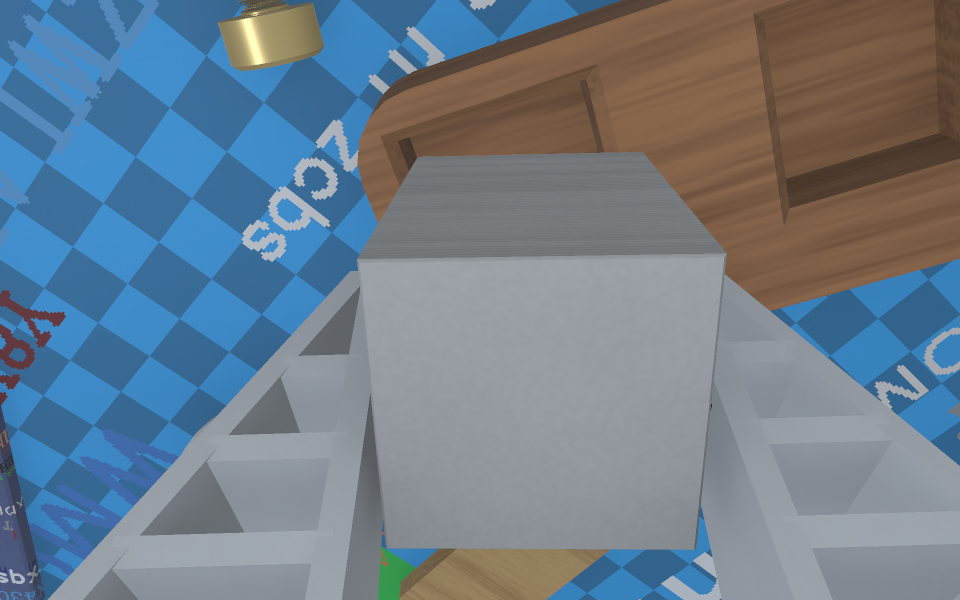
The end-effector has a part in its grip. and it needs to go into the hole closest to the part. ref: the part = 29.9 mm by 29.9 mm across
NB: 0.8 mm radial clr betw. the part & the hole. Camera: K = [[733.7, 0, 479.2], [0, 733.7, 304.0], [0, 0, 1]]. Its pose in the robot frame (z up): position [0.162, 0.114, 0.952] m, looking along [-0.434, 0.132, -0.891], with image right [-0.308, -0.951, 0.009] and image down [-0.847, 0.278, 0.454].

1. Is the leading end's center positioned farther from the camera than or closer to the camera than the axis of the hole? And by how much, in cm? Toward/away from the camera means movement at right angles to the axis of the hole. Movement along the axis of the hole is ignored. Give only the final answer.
farther, 0.11 cm
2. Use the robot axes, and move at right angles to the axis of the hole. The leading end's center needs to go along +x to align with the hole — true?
yes
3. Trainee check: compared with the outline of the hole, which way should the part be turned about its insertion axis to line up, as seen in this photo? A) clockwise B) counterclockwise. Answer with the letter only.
B
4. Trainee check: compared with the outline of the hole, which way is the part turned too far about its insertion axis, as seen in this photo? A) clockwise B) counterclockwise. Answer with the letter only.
A
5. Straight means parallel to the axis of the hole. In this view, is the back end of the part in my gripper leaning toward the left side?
Yes
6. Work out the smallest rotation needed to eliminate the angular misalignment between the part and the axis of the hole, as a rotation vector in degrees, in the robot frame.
[1, -5, 0]
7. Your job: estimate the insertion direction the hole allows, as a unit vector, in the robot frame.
[0.00, 0.00, -1.00]
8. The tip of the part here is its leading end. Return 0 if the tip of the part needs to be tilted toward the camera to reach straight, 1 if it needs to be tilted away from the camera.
0
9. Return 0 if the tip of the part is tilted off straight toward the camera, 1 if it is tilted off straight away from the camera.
1
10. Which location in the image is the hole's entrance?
(519, 204)
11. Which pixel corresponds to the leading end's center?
(529, 259)
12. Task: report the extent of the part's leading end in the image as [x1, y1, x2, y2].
[418, 151, 642, 355]
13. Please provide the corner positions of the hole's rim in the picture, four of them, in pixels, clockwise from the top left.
(396, 144), (587, 81), (632, 259), (459, 310)
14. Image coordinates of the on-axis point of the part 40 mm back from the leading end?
(538, 404)
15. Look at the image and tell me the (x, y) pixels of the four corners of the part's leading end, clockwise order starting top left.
(418, 156), (642, 151), (631, 353), (430, 355)
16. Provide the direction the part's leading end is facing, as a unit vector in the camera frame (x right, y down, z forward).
[0.04, -0.39, 0.92]
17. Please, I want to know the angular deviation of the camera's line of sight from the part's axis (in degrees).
19 degrees
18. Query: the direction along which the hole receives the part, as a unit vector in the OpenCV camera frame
[-0.01, -0.45, 0.89]
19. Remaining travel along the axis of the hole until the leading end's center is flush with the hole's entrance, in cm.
2.06 cm
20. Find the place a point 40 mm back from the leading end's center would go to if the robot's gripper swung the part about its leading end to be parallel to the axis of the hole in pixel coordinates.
(559, 431)
